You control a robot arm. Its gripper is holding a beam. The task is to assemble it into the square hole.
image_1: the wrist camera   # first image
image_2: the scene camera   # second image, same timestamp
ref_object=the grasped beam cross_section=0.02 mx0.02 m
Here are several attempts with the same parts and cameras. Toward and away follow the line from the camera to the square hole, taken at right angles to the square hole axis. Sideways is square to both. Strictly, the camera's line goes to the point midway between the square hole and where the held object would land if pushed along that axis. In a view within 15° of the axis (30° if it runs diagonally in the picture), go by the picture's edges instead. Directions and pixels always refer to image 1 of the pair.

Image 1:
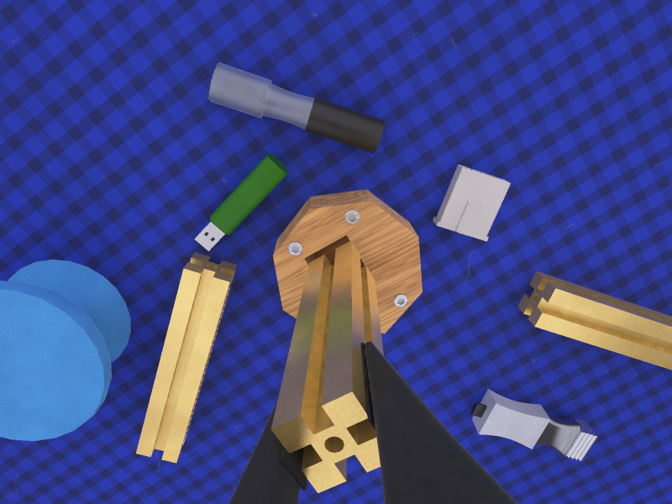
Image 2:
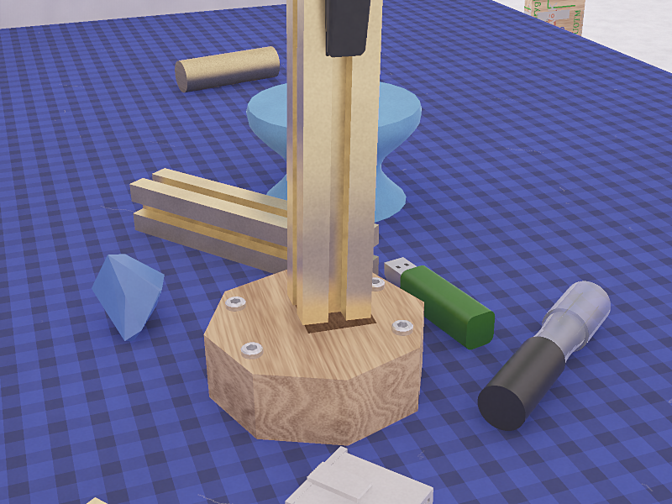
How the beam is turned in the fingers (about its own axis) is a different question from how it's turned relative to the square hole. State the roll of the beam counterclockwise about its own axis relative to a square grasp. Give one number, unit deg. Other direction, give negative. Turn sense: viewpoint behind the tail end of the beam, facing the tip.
0.0
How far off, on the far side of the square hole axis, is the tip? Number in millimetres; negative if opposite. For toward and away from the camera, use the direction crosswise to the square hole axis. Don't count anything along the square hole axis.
1
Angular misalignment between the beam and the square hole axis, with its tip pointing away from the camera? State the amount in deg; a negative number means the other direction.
1.2

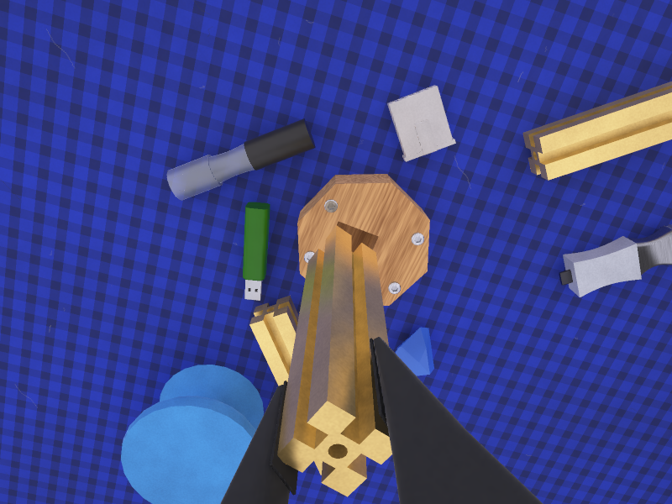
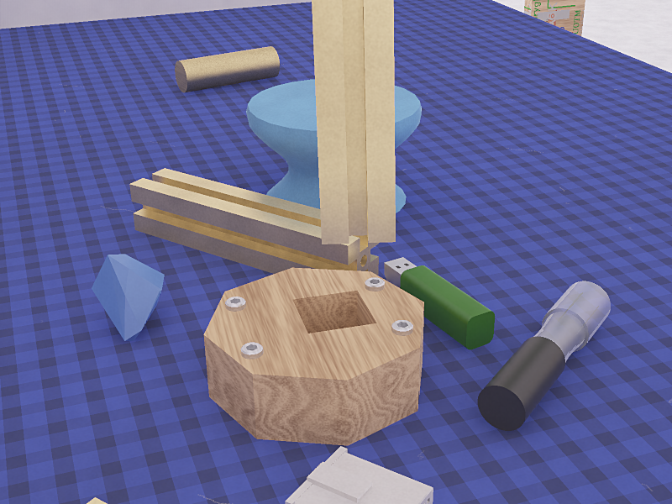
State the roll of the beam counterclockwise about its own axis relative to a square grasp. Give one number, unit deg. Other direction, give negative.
24.4
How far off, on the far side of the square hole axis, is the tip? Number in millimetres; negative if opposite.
-6
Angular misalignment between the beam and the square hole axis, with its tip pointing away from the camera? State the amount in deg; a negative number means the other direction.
-3.8

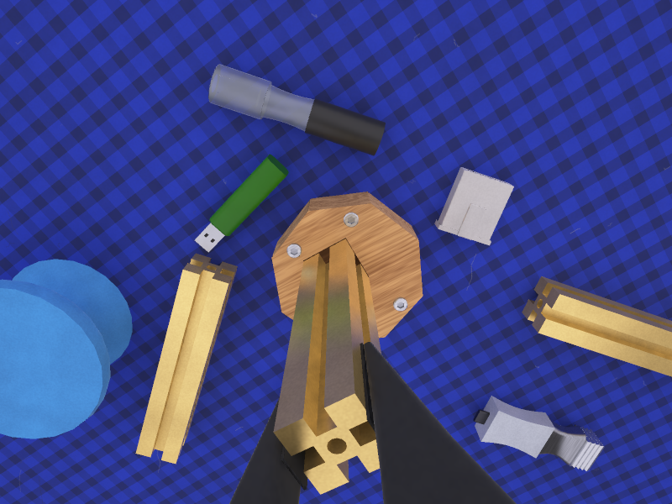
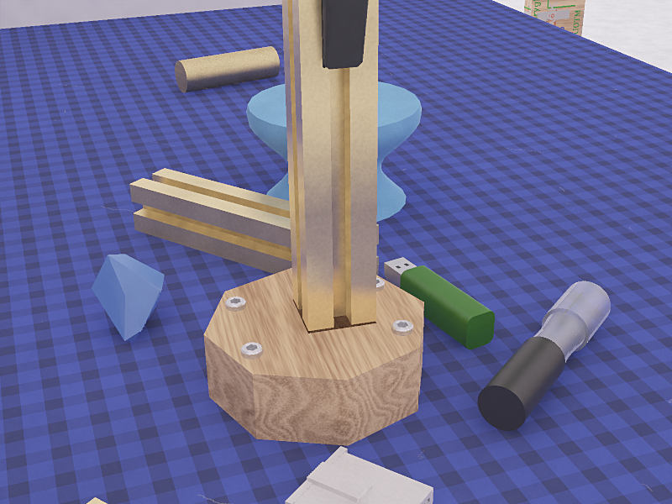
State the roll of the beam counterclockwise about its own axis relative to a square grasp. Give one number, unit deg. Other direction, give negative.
0.0
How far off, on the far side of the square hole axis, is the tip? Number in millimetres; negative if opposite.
0
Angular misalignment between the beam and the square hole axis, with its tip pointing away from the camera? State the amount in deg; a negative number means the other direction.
0.0

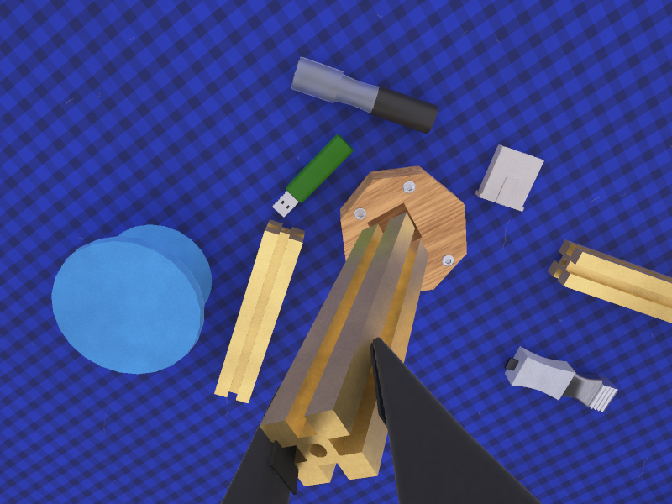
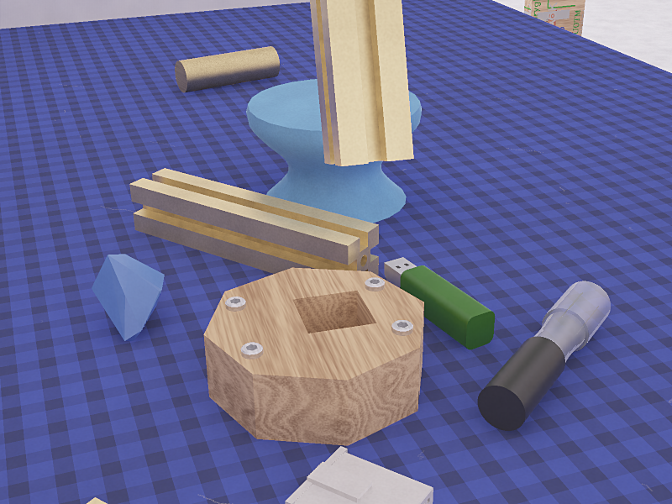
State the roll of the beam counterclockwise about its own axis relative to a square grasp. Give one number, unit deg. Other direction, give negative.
-0.7
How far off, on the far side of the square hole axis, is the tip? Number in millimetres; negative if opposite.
-10
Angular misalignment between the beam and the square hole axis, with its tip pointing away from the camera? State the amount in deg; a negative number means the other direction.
-2.5

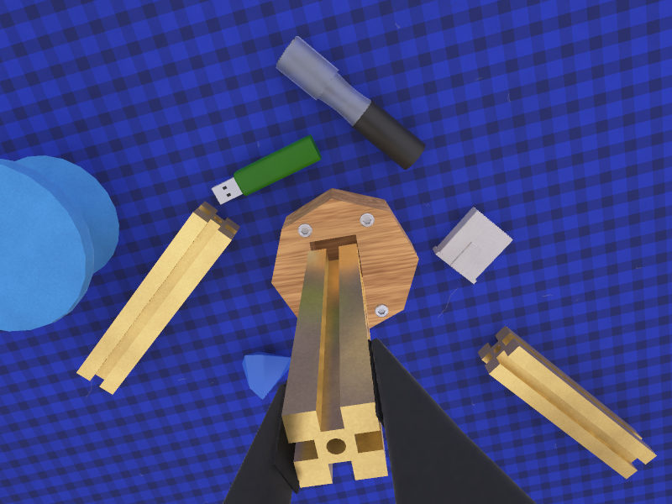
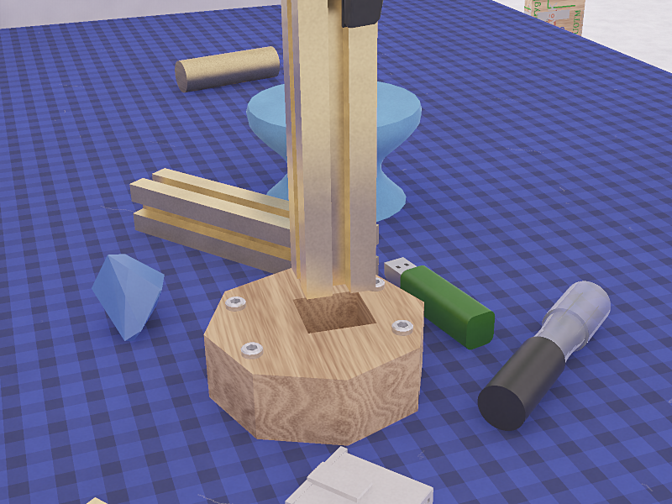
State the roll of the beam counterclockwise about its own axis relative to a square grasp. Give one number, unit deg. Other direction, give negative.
-19.8
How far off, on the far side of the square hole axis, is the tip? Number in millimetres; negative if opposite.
0
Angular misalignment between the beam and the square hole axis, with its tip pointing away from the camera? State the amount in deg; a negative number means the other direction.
0.0

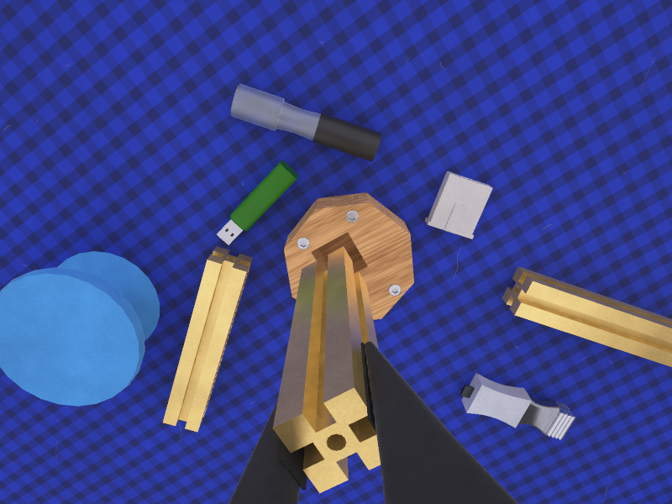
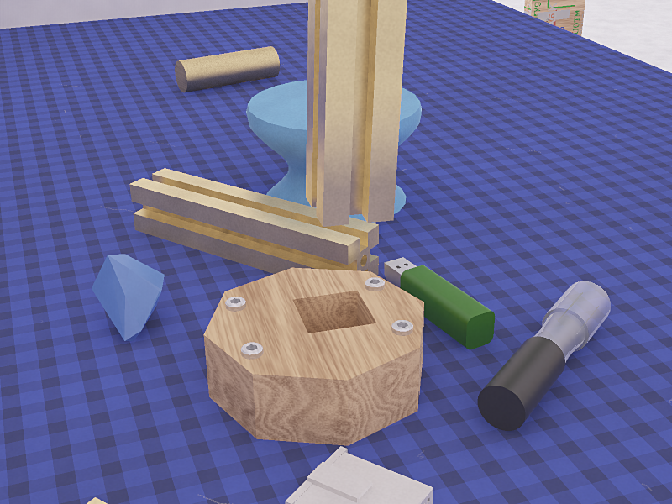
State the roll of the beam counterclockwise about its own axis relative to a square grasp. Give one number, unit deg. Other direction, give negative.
0.0
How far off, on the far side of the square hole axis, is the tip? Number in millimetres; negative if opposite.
-4
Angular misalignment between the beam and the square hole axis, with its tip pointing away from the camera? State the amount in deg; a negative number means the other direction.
2.5
